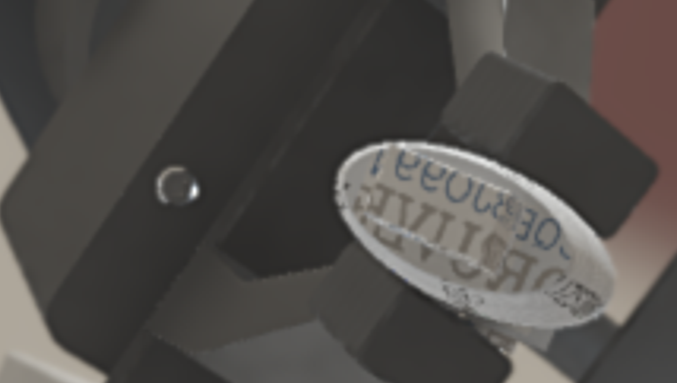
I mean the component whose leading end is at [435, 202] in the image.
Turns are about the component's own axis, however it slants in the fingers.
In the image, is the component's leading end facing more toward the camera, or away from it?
Toward
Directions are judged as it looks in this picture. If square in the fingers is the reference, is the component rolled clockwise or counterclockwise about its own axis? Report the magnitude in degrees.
13° counterclockwise
